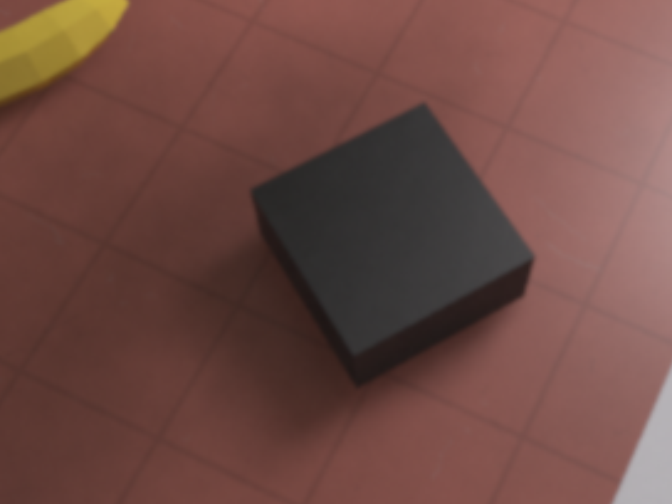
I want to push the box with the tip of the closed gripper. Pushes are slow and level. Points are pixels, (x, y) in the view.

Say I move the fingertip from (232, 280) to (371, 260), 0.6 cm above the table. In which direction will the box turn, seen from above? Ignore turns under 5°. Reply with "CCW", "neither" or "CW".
neither
